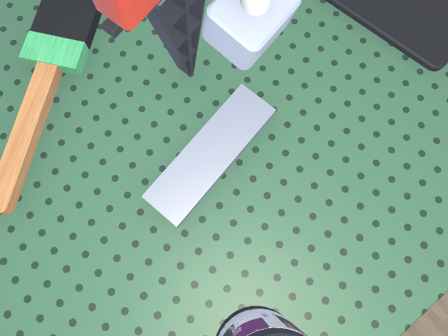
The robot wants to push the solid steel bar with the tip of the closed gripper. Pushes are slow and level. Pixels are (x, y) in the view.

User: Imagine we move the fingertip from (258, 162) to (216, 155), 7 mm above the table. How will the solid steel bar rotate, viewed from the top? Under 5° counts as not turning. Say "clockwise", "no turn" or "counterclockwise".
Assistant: no turn
